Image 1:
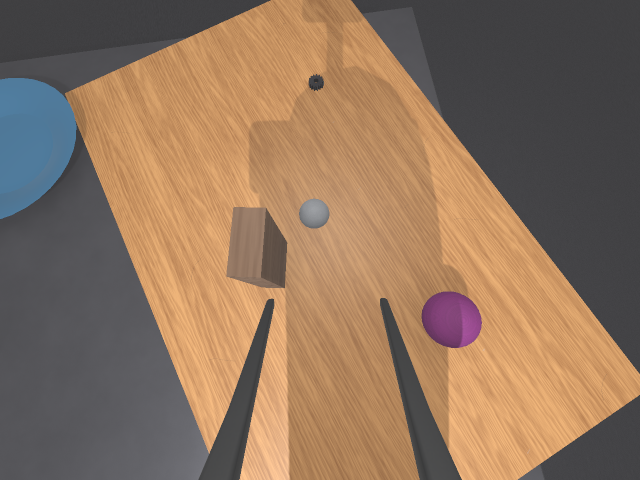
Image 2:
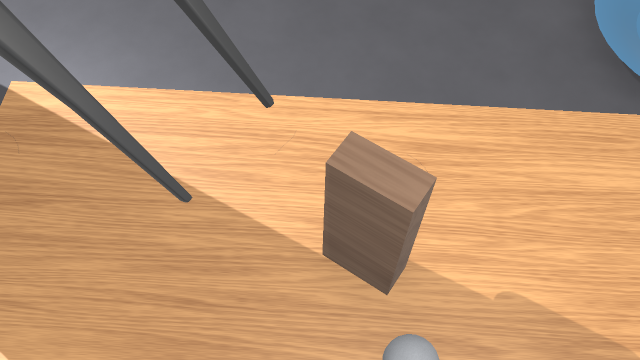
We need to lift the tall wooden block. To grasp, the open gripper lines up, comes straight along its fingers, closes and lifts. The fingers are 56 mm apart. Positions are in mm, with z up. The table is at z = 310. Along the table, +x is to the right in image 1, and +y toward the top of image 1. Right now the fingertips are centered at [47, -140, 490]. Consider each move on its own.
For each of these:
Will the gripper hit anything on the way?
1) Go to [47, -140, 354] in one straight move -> No
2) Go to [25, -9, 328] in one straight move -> Yes
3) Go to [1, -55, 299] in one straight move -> Yes
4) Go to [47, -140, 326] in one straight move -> No
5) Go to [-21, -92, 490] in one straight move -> No
